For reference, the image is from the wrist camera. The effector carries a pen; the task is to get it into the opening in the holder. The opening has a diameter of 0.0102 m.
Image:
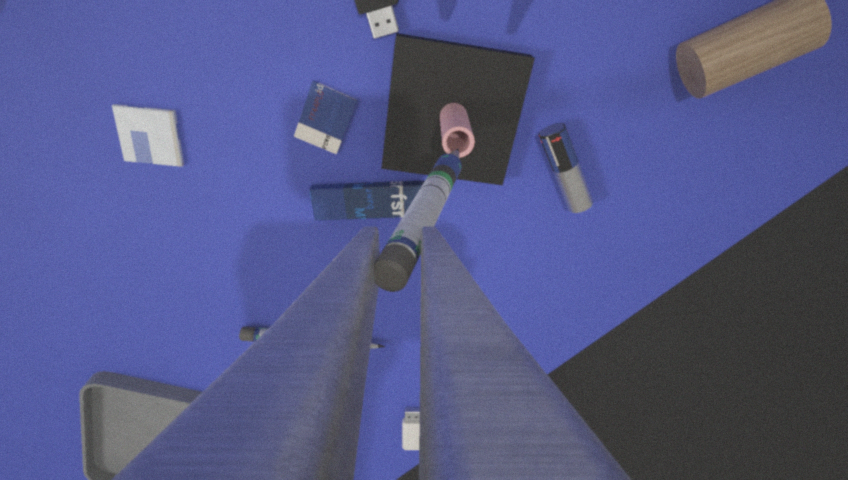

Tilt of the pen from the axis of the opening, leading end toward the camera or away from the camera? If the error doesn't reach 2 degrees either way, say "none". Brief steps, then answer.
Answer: Leading end at (457, 149)
50 mm back along its center line: (431, 198)
If it were straight, that would be at (467, 200)
The difference has a component of 7.0 px toward the camera
At about 2.71 px/mm, that's 7.0 / 2.71 = 2.6 mm
Its back end leans asin(2.6 / 50) = 3° that way, so its leading end points away from the camera
Final answer: Away
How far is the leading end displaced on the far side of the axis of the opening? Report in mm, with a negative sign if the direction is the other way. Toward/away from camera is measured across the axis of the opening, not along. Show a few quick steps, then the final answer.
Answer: Leading end at (457, 149), opening at (458, 142)
Gap along the axis ≈ 8.5 mm
Pushed straight in, it lands at (456, 142)
Its miss has a component of 0.3 px away from the camera
Scale that way ≈ 2.19 px/mm
Offset = 0.3 / 2.19 = 0.1 mm
Final answer: +0.1
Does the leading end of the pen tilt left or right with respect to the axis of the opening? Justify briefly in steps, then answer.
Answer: Leading end at (457, 149)
50 mm back along its center line: (431, 198)
If it were straight, that would be at (467, 200)
The difference has a component of 35.1 px left
At about 3.0 px/mm, that's 35.1 / 3.0 = 11.7 mm
Its back end leans asin(11.7 / 50) = 14° that way, so its leading end points right
Final answer: Right
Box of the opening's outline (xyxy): [446, 130, 470, 153]
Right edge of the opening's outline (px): (469, 139)
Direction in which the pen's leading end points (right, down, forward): [0.24, -0.49, 0.84]
